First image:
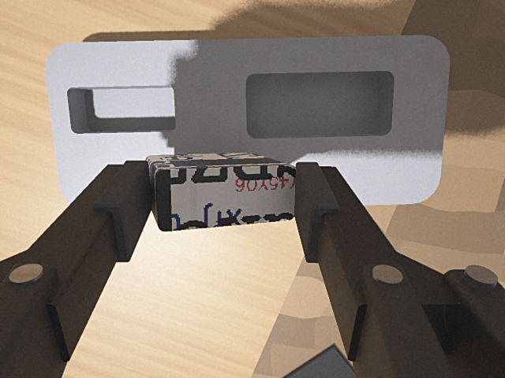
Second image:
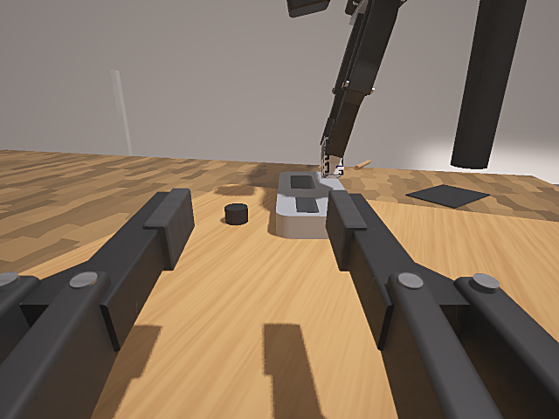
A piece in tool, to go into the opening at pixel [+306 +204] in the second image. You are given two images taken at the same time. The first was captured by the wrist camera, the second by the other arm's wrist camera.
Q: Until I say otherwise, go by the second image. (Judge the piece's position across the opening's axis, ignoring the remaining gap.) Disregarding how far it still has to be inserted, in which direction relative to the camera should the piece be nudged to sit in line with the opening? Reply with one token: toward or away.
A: toward

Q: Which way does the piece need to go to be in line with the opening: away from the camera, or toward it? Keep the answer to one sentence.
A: It needs to go toward the camera.

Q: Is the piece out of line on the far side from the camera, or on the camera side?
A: On the far side from the camera, 33.7 mm.

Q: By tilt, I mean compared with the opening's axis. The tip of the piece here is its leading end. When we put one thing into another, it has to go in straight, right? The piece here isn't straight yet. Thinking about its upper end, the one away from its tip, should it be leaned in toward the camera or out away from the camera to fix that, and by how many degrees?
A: In toward the camera, 19 degrees.

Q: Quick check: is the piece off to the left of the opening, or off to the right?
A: It's off to the right.

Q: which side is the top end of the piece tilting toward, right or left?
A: left

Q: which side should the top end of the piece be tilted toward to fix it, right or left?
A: right

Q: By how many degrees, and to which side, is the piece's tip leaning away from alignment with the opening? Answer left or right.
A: 2 degrees, right
